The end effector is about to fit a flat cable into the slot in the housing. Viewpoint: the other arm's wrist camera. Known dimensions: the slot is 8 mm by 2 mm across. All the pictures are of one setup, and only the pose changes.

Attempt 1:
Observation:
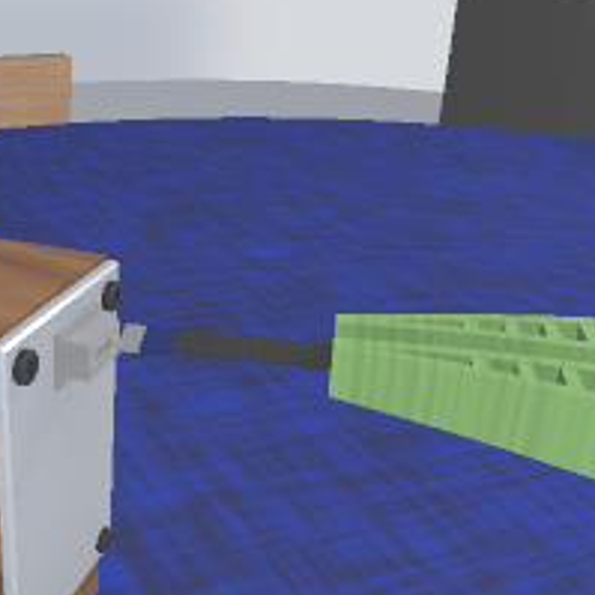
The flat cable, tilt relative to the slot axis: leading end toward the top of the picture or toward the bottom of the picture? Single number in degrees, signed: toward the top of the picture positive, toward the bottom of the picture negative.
-8
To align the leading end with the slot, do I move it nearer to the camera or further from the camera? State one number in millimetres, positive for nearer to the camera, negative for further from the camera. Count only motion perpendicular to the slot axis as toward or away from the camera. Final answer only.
1.4
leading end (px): [121, 337]
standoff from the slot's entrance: 2.2 mm

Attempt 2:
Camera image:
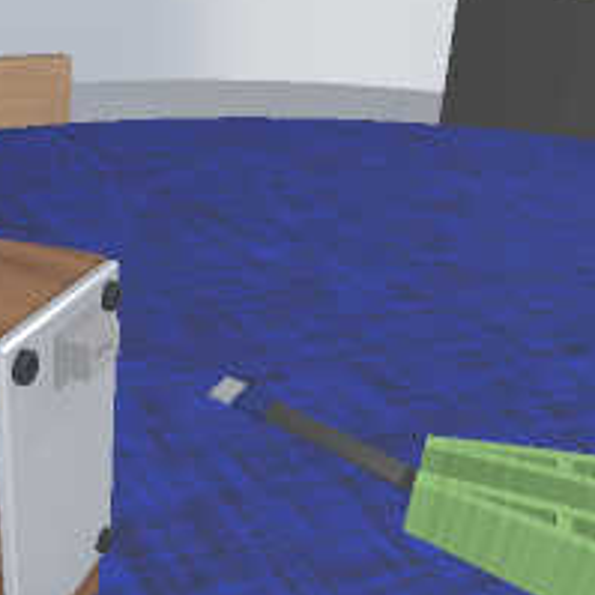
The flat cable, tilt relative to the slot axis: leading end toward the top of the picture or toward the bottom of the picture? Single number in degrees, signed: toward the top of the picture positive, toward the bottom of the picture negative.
11
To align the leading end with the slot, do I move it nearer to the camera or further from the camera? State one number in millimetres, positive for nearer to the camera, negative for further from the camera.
1.2
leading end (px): [218, 385]
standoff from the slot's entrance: 22.3 mm

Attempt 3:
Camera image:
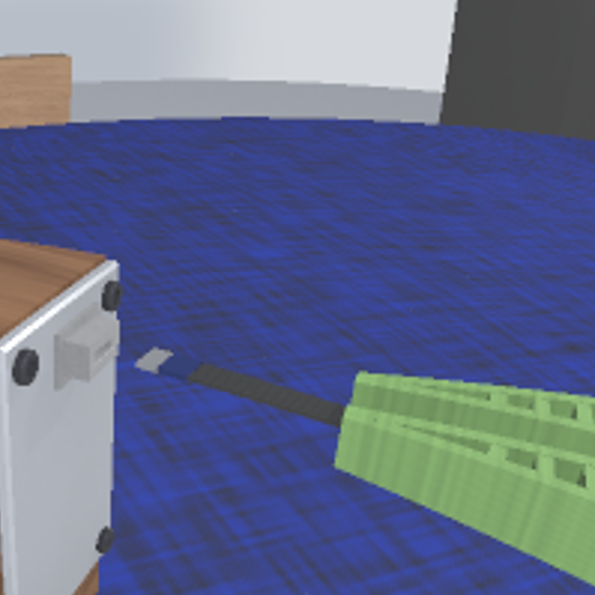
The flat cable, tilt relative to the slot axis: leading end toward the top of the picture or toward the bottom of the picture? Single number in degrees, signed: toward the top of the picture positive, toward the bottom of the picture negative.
3
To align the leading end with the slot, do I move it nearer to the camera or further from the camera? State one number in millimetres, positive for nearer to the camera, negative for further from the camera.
1.3
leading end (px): [145, 357]
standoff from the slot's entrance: 7.6 mm

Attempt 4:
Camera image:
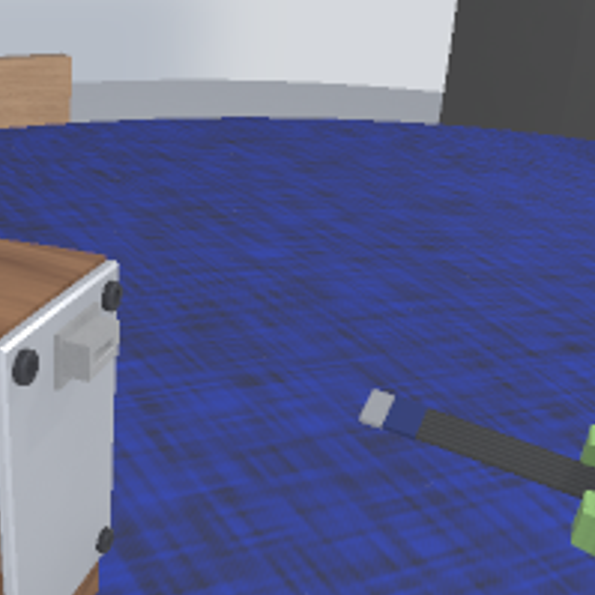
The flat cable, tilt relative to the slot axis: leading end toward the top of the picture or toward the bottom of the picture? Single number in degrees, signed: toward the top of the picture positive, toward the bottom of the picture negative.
3
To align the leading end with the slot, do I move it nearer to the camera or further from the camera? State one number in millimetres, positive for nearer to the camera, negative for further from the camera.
-0.3
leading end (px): [366, 405]
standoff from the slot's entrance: 48.8 mm

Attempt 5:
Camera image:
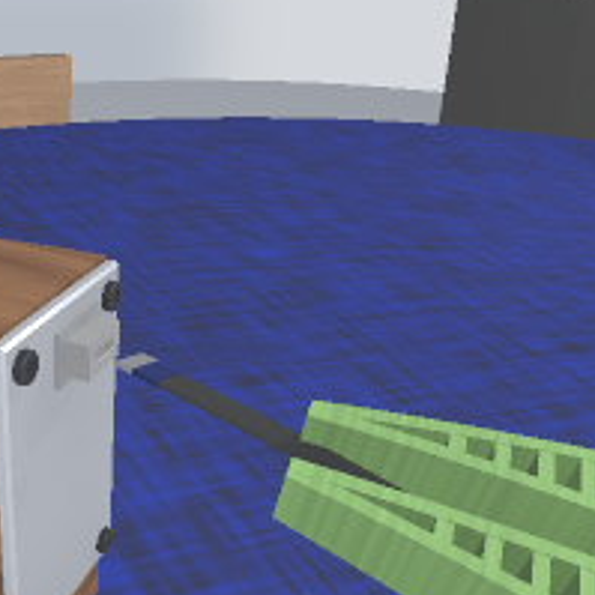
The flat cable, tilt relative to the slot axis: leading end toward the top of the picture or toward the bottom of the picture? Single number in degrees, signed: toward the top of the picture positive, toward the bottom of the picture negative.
11
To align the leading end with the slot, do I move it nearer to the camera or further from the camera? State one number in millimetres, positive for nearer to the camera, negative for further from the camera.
2.6
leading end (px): [129, 359]
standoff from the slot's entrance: 4.2 mm

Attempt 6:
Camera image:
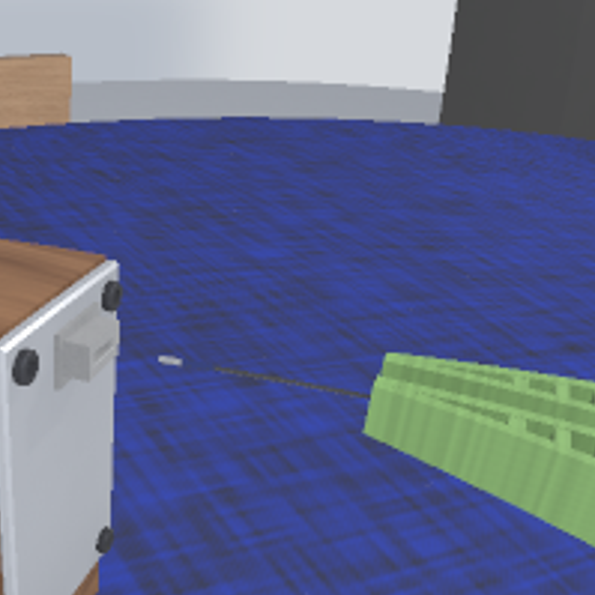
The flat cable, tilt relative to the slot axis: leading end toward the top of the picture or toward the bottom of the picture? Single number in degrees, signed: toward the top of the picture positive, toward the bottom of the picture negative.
-4
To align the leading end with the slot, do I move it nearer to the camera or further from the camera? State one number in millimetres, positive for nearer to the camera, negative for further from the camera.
1.1
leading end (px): [162, 359]
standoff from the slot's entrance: 11.0 mm

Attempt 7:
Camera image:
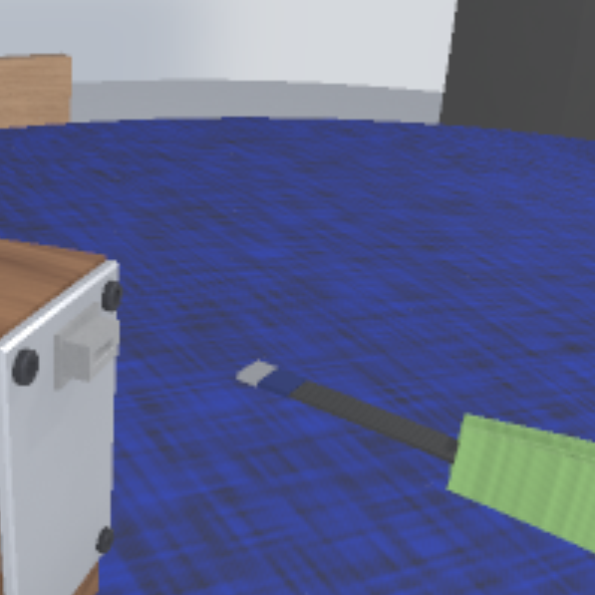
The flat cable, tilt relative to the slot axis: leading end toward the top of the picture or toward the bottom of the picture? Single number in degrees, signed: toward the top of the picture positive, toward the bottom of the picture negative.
6
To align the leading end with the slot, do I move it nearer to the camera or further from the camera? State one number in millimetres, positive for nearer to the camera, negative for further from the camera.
-2.7
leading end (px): [247, 369]
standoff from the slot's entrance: 27.6 mm

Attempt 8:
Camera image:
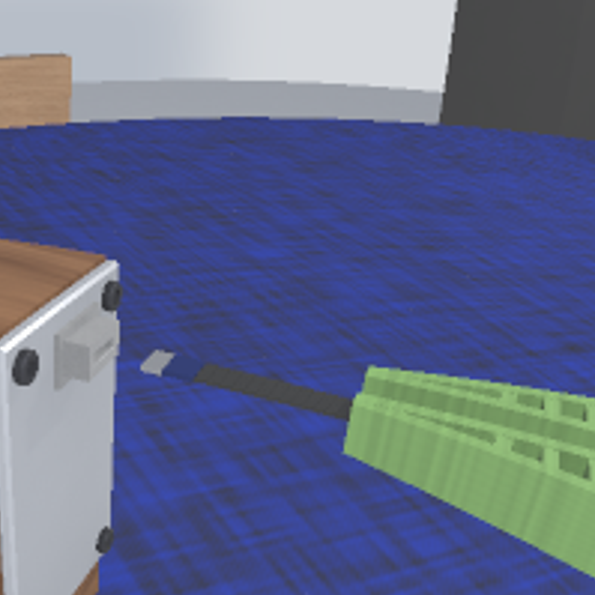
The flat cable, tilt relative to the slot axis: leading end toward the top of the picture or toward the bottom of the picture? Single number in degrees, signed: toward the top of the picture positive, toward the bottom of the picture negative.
0
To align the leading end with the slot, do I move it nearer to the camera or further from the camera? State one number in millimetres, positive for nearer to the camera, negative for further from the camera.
0.0
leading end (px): [147, 360]
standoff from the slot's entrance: 8.7 mm
